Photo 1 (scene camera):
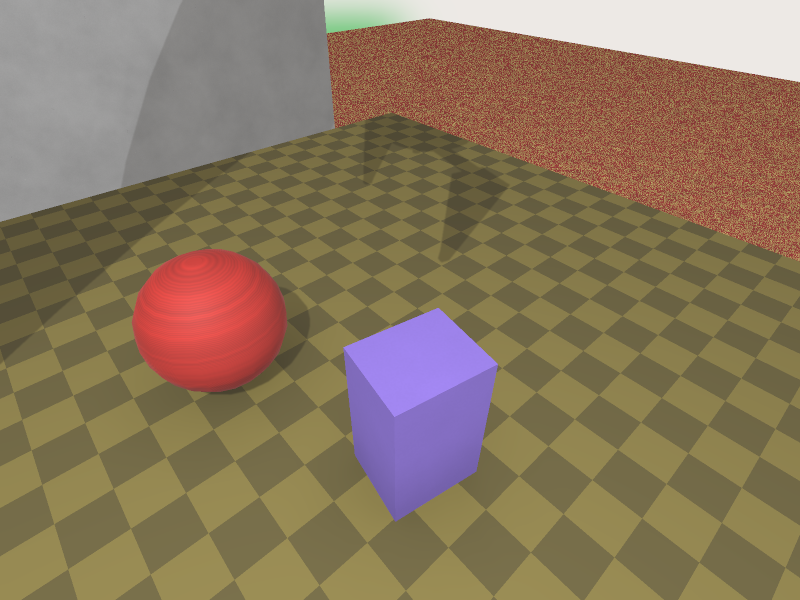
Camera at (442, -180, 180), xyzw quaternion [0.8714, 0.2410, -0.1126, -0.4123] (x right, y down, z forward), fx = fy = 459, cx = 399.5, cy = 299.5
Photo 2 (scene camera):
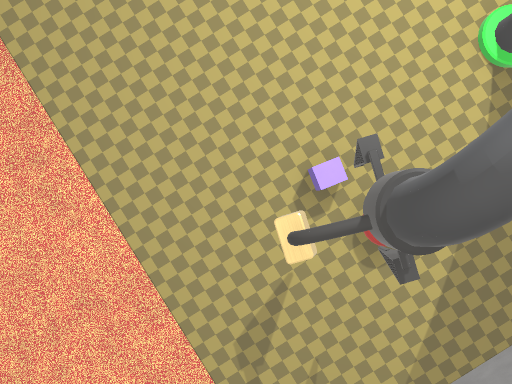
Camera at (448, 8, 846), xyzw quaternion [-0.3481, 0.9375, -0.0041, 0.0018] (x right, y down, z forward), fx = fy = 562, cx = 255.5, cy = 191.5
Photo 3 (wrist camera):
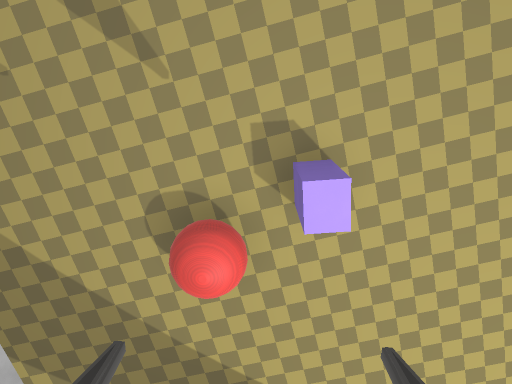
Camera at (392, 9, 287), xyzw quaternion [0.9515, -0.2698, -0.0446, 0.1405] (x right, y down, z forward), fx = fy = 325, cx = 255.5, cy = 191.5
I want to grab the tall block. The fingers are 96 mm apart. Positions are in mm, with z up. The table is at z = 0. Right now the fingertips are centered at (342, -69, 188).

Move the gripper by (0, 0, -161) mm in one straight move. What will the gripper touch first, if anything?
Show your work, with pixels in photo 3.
Path of the gripper's tip: (253, 349) to (256, 206)
Height above the table: 188 mm to 27 mm
After 122 mm, a finger hits the tall block at (323, 223).
Answer: The tall block
